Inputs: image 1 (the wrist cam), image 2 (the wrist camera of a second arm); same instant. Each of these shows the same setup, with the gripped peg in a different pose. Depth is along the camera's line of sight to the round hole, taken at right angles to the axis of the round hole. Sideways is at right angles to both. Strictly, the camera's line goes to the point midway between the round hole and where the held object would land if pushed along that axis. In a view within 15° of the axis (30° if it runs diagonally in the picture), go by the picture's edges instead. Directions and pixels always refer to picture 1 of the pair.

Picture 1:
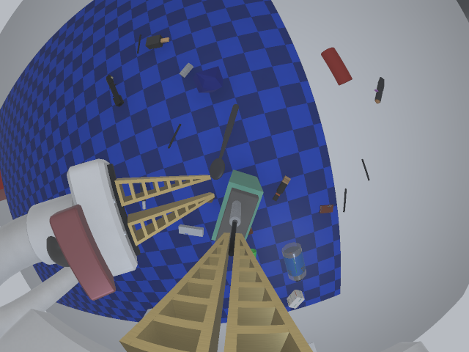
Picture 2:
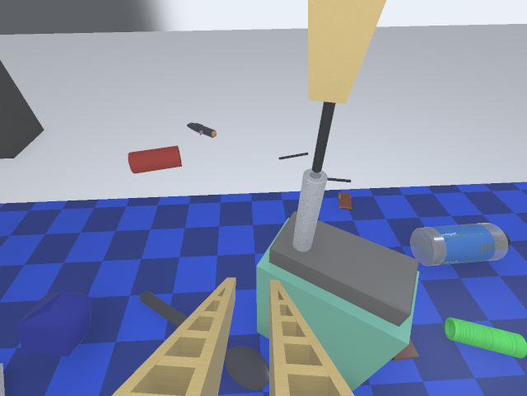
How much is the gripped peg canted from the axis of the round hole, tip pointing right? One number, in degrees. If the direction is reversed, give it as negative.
0
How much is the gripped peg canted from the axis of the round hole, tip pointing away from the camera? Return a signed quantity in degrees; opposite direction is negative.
0
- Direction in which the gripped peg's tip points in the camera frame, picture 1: [0.04, -0.17, 0.98]

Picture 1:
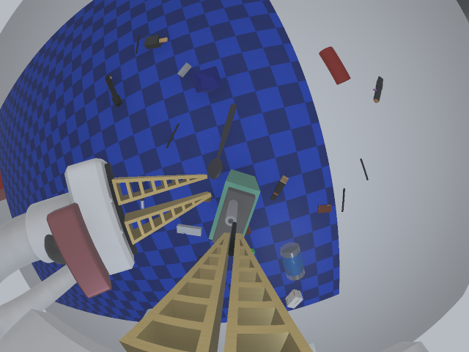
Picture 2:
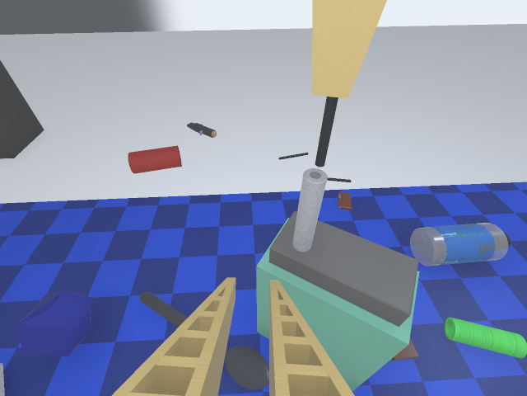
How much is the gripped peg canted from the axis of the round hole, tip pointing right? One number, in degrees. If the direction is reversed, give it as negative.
0
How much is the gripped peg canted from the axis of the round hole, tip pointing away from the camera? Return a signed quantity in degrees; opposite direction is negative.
0
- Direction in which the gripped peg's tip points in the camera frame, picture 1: [0.04, -0.16, 0.99]

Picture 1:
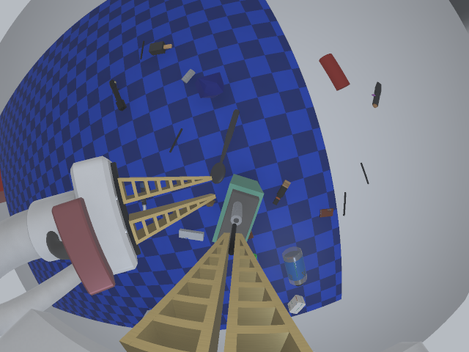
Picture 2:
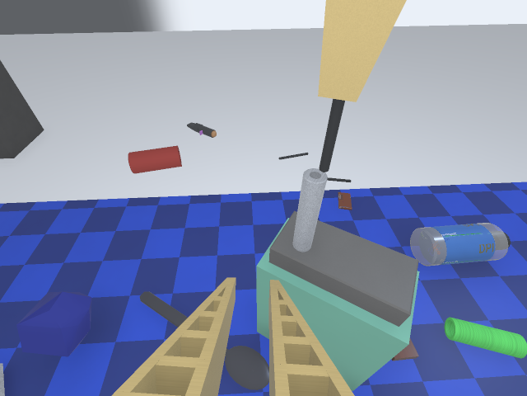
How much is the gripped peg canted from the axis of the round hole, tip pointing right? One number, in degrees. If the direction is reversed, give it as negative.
0
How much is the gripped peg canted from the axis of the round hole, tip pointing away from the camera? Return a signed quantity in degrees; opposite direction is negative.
0
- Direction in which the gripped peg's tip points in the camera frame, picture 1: [0.04, -0.12, 0.99]

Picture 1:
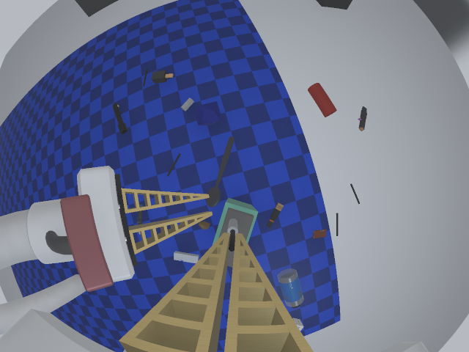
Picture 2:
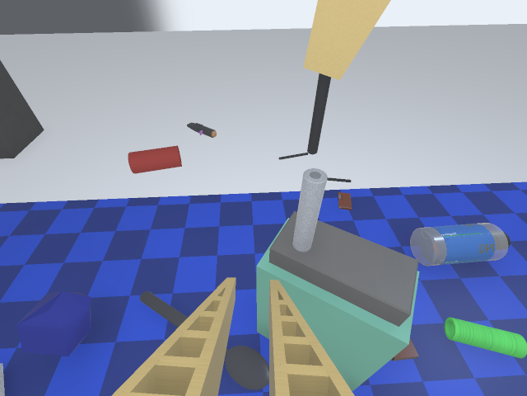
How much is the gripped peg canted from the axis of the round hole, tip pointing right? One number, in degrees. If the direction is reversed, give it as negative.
0
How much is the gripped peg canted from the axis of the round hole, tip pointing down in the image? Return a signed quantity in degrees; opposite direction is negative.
0
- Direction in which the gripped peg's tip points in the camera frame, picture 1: [0.00, 0.07, 1.00]

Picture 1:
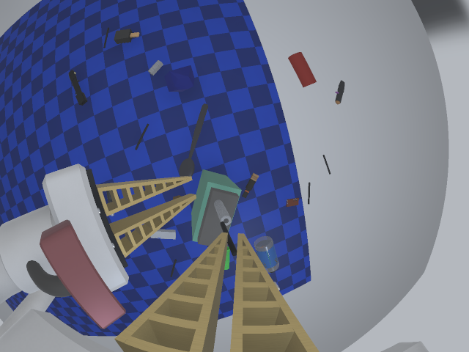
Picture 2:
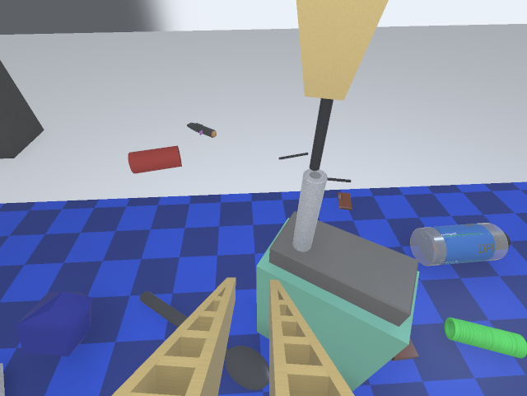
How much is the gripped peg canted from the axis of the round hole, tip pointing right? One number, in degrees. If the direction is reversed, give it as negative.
0
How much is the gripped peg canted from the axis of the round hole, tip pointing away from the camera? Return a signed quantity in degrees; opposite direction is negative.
0
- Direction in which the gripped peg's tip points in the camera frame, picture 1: [-0.23, -0.18, 0.96]

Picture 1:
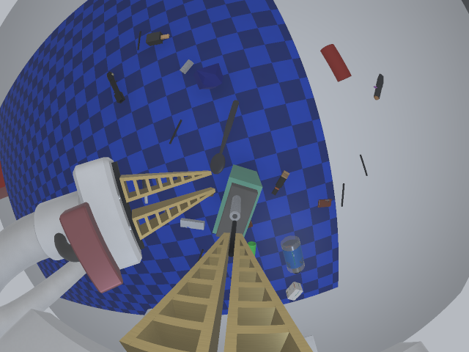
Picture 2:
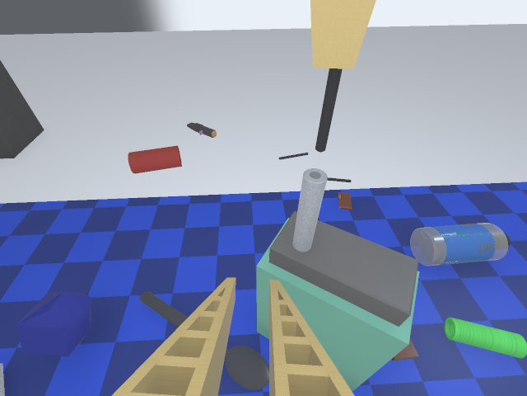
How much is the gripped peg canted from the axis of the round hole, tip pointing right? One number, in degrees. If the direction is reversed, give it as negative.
0
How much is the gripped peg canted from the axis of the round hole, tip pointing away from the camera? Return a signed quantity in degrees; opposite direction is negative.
0
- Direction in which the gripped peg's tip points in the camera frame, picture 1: [0.04, -0.21, 0.98]
